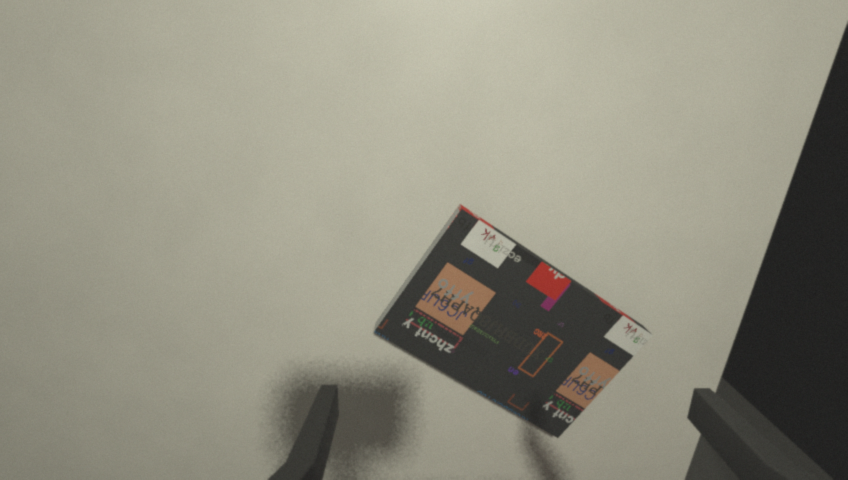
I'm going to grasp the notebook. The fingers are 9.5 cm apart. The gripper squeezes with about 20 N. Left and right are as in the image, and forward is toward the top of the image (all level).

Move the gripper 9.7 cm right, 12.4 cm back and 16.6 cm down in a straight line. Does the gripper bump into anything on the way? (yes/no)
yes
